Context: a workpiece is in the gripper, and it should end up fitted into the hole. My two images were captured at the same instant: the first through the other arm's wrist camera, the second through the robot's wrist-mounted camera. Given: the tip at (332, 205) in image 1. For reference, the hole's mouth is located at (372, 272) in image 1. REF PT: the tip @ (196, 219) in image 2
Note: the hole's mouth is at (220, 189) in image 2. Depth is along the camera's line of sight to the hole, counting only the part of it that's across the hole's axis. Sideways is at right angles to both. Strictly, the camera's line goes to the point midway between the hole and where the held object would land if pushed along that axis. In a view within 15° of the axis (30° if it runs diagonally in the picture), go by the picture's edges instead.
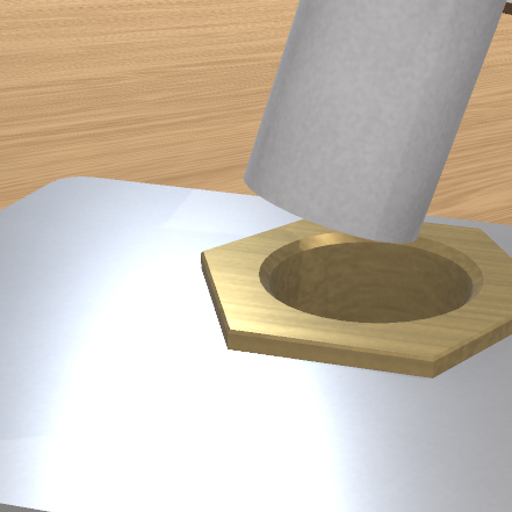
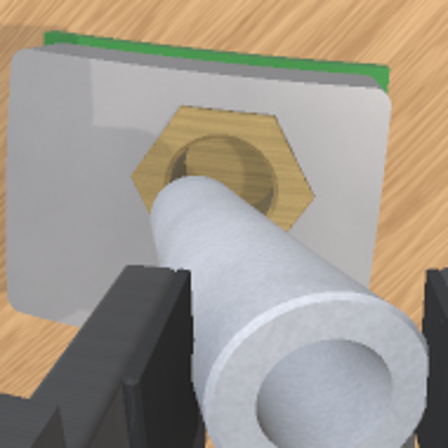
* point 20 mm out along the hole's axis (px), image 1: (376, 138)
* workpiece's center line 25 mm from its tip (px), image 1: (394, 26)
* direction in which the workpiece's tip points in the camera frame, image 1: [-0.35, 0.90, 0.26]
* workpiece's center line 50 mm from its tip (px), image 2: (226, 264)
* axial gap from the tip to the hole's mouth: 11.8 mm
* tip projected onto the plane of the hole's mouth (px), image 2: (203, 206)
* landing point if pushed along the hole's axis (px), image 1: (331, 284)
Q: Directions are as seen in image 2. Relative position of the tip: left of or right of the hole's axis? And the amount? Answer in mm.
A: left, 2.2 mm
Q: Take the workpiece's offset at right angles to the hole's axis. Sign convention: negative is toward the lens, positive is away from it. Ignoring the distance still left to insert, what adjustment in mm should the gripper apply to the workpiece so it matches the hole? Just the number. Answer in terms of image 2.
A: -7.1
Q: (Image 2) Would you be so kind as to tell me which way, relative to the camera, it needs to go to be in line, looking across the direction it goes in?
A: Toward the camera
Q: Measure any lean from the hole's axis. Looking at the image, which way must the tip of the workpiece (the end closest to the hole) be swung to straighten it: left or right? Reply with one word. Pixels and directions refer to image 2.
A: right
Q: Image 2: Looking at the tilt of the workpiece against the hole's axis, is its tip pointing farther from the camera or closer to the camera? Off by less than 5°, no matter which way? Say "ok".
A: farther
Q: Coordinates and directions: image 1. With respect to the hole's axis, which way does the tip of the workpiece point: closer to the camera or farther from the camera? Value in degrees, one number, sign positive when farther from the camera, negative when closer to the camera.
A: -7
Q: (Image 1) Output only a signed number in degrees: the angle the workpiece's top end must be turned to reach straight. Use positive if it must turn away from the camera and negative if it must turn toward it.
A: -7
